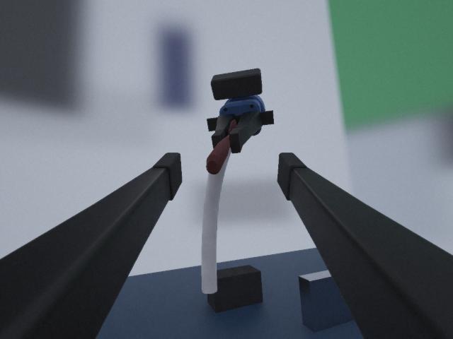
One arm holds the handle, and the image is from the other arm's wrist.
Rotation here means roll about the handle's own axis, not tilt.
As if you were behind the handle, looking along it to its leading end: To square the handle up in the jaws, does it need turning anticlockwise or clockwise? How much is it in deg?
clockwise, 13°
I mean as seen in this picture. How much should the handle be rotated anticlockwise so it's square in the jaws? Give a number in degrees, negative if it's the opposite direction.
13
